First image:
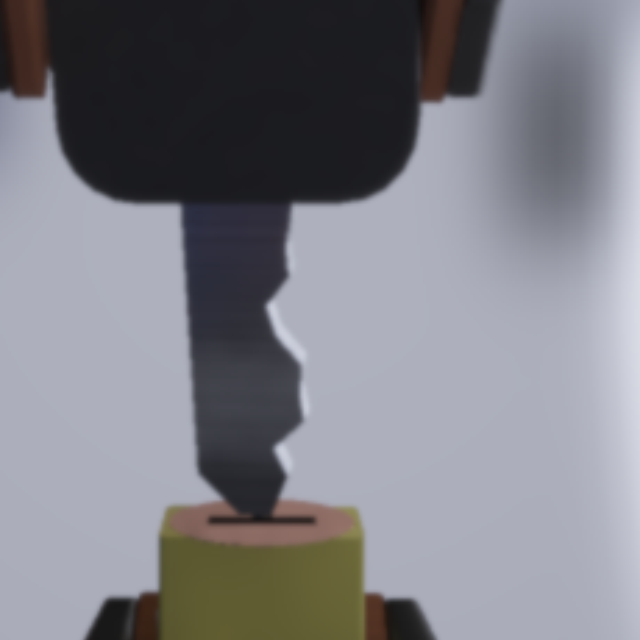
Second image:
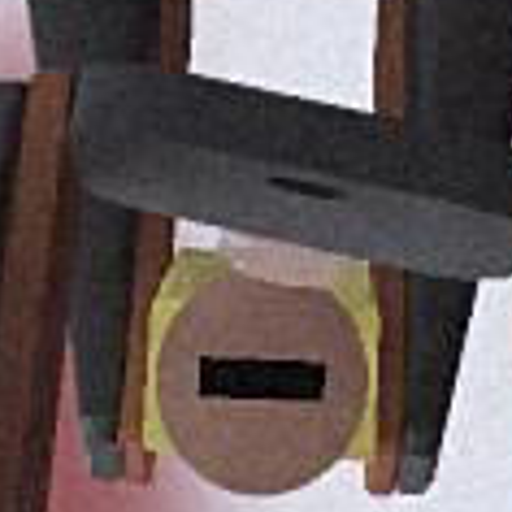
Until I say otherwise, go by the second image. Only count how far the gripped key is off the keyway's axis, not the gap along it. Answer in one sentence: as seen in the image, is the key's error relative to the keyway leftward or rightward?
Its error is rightward.
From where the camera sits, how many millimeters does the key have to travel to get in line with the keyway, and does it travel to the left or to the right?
0.6 mm, to the left
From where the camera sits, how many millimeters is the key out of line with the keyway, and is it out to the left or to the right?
0.6 mm, to the right
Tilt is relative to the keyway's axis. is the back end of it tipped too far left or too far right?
right
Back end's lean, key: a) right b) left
a
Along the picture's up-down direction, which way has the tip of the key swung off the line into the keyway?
Downward
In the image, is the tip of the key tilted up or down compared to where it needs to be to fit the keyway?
down
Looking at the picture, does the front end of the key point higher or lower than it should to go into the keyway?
lower
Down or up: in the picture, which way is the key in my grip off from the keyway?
up
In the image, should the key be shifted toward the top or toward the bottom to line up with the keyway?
Toward the bottom
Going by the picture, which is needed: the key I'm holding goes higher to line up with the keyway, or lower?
lower
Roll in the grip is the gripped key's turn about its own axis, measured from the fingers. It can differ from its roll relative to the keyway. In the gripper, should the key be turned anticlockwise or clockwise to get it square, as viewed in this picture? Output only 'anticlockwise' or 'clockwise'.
anticlockwise
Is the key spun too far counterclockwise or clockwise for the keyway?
Clockwise
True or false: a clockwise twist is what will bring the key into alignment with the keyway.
False
